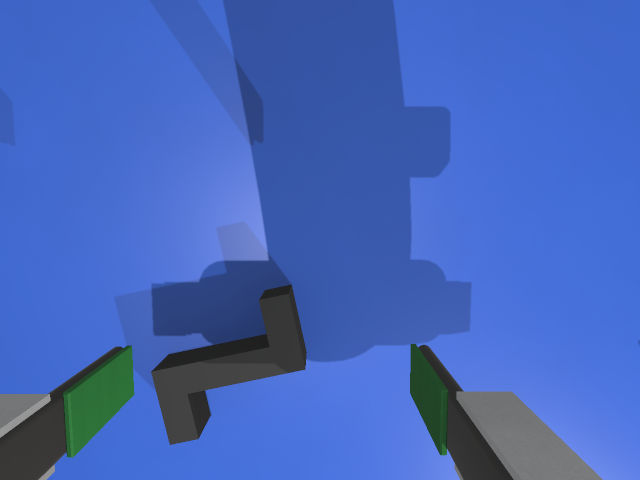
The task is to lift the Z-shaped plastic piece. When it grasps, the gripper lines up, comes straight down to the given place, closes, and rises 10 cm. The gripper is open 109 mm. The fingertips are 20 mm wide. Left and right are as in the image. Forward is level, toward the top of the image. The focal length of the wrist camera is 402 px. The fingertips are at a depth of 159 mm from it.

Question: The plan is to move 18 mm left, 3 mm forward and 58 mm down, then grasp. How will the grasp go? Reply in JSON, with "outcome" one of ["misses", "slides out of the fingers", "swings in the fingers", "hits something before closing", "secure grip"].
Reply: {"outcome": "secure grip"}

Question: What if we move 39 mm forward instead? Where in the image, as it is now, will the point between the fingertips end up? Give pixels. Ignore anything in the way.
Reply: (271, 272)

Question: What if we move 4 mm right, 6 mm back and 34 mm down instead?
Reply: (289, 352)
